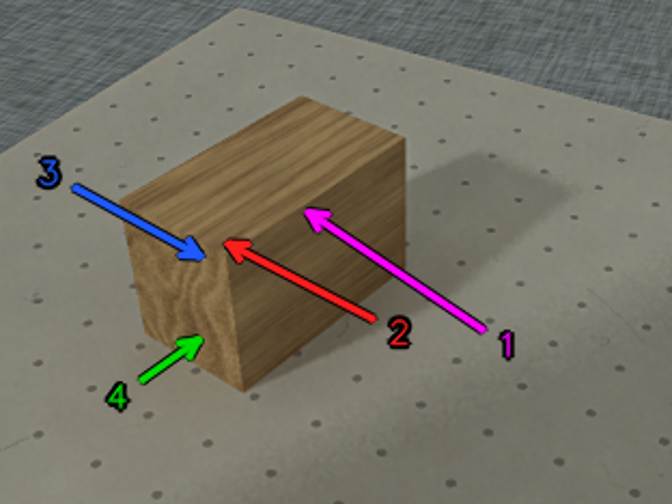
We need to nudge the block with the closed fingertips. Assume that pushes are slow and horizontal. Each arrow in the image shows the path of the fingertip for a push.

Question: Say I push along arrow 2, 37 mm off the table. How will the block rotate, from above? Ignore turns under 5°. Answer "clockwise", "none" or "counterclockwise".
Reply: clockwise
